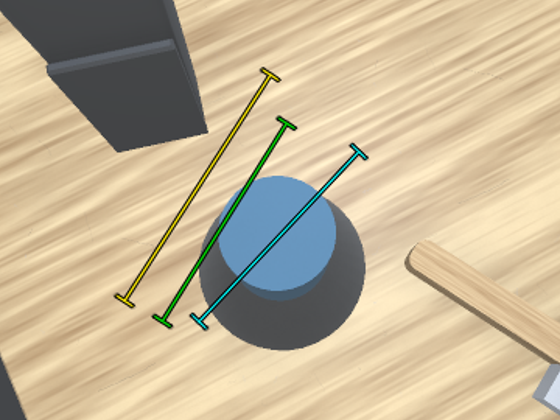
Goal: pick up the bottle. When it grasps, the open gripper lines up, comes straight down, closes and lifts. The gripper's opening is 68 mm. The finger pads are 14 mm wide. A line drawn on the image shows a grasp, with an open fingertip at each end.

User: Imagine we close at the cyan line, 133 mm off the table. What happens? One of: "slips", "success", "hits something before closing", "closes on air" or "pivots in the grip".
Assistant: success
